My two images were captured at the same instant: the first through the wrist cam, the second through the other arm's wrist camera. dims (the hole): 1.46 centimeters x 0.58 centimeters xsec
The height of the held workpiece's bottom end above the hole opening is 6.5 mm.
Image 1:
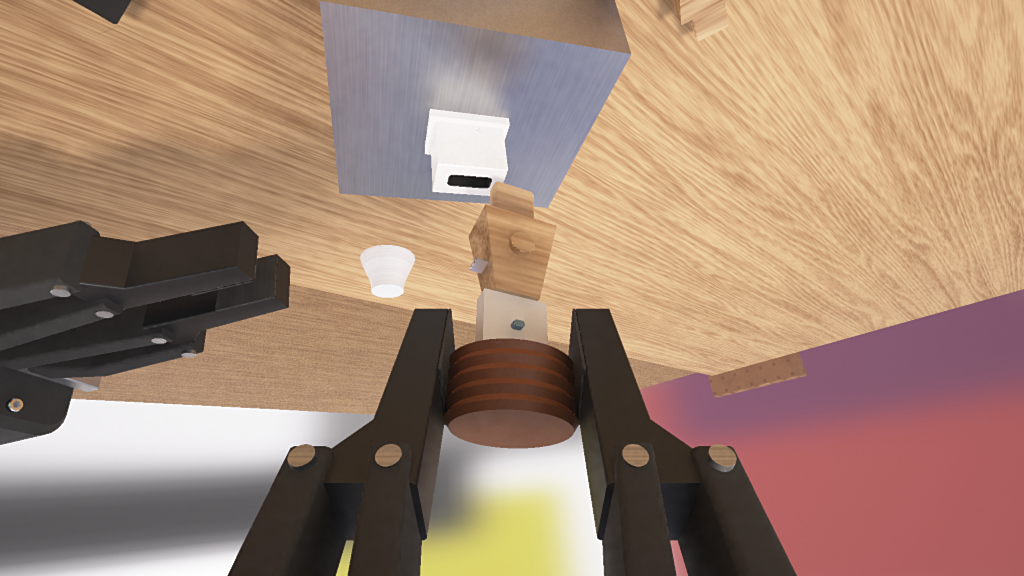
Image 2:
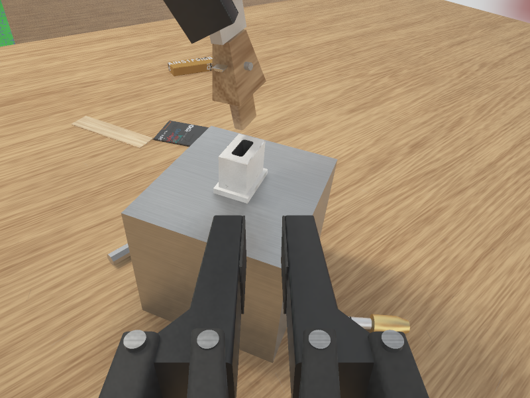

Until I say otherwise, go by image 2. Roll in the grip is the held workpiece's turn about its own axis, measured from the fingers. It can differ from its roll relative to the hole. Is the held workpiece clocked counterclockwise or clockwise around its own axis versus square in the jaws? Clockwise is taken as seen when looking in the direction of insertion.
Clockwise
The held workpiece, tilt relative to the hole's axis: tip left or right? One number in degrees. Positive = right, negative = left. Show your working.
Tip at (245, 122)
30 mm back along its center line: (235, 66)
If it were straight, that would be at (248, 64)
The difference has a component of 12.6 px left
At about 2.18 px/mm, that's 12.6 / 2.18 = 5.8 mm
Its tail end leans asin(5.8 / 30) = 11° that way, so its tip points right
Answer: 11
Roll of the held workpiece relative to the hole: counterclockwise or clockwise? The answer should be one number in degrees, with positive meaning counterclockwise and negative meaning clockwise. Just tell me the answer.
-9
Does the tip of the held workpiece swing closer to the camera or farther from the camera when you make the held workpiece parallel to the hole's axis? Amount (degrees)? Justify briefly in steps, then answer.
If it were straight, the held workpiece would be seen about 61° from end-on
It's seen about 57° from end-on
Its tail end leans 61 - 57 = 4° closer to the camera, so its tip points farther from the camera
Answer: 4° closer
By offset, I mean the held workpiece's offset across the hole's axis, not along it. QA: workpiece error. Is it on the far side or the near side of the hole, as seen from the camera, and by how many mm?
Far side, 13.9 mm
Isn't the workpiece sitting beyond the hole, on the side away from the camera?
Yes
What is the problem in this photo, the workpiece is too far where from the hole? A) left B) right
B
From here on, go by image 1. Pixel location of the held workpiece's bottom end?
(511, 192)
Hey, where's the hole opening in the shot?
(469, 181)
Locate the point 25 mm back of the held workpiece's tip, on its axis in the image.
(511, 248)
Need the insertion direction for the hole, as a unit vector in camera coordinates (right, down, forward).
[-0.10, -0.90, 0.43]
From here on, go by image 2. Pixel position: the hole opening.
(242, 147)
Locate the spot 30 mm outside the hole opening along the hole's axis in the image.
(244, 90)
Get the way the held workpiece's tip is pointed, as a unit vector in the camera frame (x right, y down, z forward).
[0.13, 0.71, 0.70]
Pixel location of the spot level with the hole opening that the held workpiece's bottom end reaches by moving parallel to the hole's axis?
(245, 133)
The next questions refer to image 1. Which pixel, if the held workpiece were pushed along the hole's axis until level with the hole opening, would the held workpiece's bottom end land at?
(509, 176)
